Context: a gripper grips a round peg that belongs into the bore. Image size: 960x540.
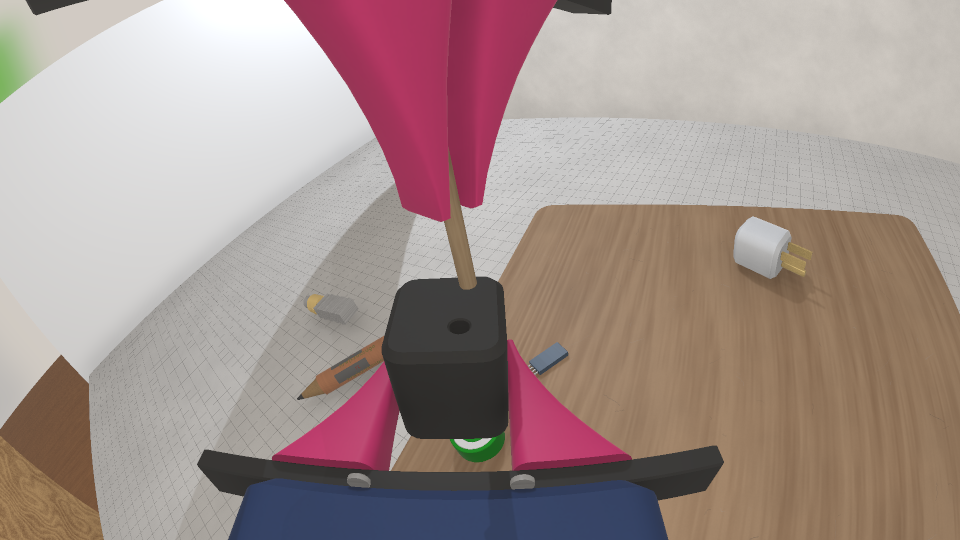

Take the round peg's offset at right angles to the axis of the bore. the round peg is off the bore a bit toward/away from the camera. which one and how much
away, 2 mm
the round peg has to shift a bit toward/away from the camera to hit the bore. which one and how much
toward, 2 mm
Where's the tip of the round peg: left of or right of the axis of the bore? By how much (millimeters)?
Right, 3 mm
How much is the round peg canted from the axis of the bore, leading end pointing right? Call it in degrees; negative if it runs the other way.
6
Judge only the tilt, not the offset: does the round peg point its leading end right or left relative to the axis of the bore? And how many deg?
Right, 6°
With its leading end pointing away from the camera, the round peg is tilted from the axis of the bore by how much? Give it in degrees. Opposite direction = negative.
5
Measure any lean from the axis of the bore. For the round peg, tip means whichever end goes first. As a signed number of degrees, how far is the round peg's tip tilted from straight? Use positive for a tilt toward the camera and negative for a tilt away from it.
-5°
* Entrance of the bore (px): (459, 325)
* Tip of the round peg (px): (468, 283)
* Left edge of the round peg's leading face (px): (459, 285)
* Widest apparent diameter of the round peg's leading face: 17 px
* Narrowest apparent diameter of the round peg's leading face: 11 px
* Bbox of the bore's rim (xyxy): [448, 319, 469, 333]
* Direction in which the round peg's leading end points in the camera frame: [0.15, 0.77, 0.62]
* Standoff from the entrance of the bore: 11 mm
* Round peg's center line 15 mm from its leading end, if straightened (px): (463, 226)
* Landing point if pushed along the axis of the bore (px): (471, 318)
